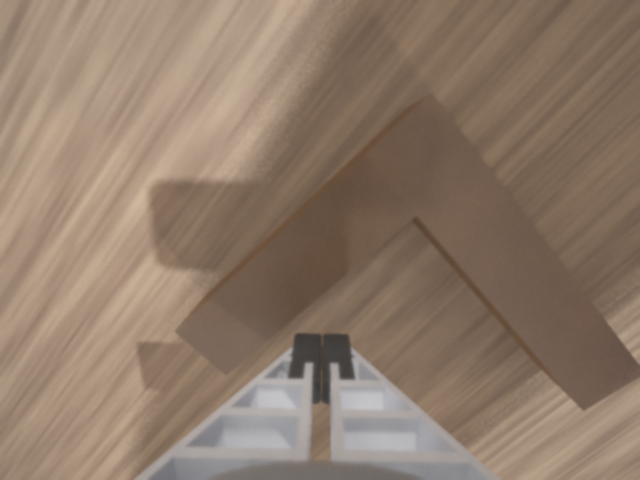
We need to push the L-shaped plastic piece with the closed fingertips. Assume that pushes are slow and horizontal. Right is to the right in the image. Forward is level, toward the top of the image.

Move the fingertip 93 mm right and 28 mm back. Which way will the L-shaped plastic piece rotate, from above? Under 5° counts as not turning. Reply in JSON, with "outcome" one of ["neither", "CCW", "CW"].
{"outcome": "neither"}

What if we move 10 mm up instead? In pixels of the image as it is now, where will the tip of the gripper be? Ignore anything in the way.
(321, 364)

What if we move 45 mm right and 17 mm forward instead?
(479, 290)
